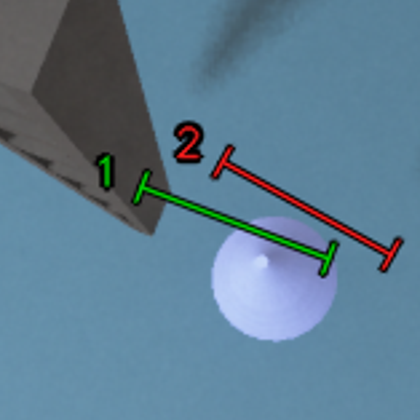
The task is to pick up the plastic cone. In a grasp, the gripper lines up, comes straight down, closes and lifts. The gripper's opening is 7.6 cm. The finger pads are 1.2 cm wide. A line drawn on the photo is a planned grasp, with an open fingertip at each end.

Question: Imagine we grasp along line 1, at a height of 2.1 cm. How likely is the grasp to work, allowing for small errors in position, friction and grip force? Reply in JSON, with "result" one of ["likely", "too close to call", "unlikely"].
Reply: {"result": "unlikely"}
